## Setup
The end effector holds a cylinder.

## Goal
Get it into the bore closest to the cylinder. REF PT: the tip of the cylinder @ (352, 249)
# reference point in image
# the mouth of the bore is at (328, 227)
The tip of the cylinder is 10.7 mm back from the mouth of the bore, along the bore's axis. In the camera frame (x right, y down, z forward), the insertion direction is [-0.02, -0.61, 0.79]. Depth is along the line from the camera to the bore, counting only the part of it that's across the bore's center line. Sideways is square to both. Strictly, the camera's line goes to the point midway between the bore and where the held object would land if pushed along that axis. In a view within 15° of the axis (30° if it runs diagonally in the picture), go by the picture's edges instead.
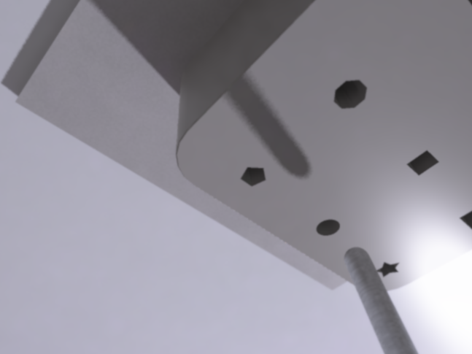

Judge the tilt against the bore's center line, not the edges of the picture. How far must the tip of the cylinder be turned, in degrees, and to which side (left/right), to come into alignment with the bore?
3 degrees, right
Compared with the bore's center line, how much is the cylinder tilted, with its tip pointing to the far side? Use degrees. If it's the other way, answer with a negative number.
-3
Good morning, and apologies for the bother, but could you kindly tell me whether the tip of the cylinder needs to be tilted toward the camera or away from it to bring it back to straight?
Away
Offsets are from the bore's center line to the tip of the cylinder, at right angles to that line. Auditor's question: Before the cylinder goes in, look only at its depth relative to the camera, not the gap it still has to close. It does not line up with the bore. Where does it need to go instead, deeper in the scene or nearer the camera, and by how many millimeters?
Deeper in the scene, 1.2 mm
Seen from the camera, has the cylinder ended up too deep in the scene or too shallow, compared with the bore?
Too shallow
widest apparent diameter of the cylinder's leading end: 11 px
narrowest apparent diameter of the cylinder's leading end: 6 px
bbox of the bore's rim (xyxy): [316, 219, 340, 235]
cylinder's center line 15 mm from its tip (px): (376, 300)
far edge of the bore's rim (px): (330, 235)
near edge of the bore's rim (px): (325, 220)
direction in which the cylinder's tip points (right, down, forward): [-0.09, -0.62, 0.78]
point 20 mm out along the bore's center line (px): (348, 286)
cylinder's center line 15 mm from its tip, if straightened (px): (372, 299)
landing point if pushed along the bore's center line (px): (341, 220)
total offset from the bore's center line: 4.2 mm
